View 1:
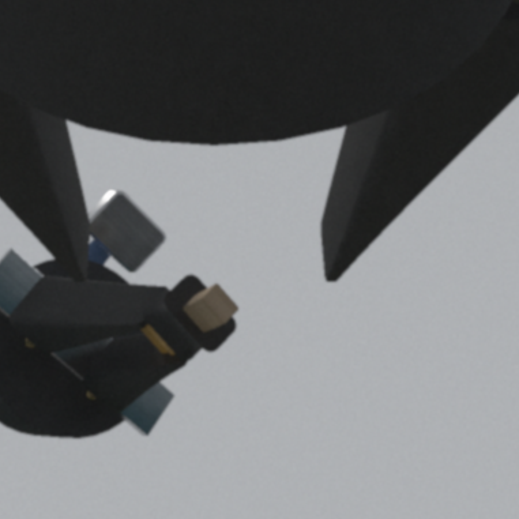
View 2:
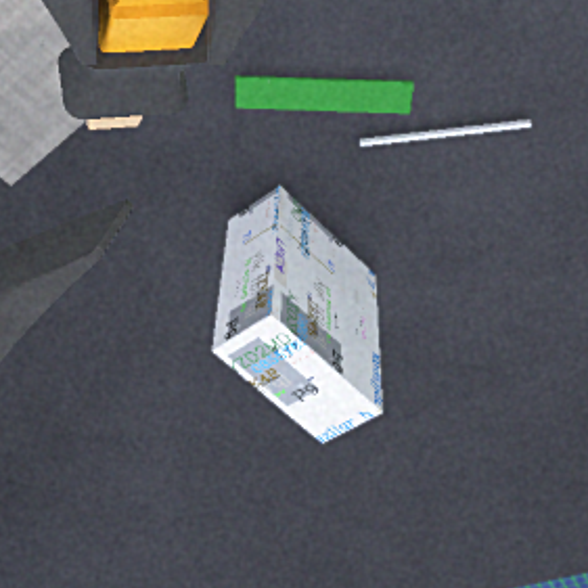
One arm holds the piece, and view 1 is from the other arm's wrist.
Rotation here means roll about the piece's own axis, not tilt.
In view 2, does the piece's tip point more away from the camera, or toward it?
away
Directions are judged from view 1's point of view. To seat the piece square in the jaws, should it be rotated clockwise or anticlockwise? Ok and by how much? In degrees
anticlockwise, 9 deg
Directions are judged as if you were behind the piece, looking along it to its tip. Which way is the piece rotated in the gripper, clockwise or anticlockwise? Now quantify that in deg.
anticlockwise, 9 deg
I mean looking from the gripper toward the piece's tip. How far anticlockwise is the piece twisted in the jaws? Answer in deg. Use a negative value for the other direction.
9
